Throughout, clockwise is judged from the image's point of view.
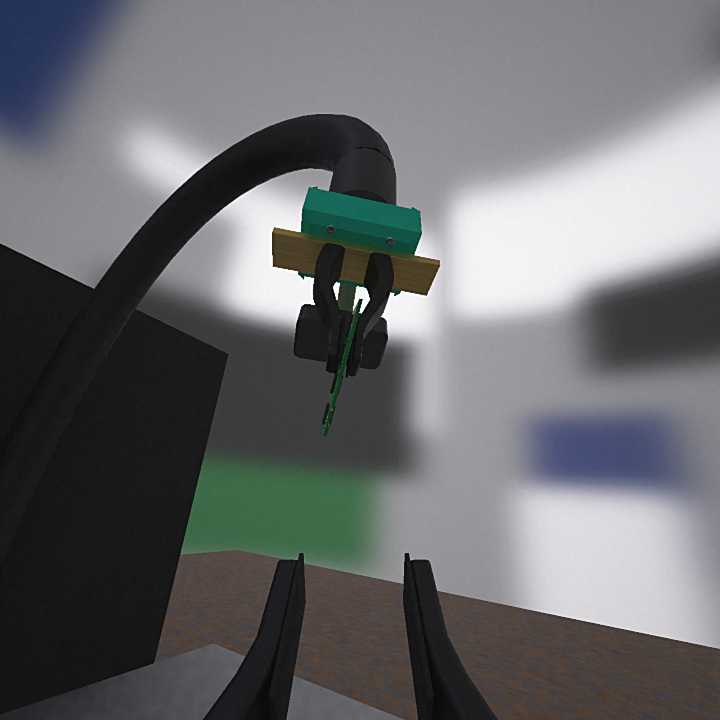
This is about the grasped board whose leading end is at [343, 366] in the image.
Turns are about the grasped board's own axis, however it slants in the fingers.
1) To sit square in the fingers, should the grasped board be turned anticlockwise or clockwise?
anticlockwise
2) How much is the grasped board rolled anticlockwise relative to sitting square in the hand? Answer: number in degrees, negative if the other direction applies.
-6
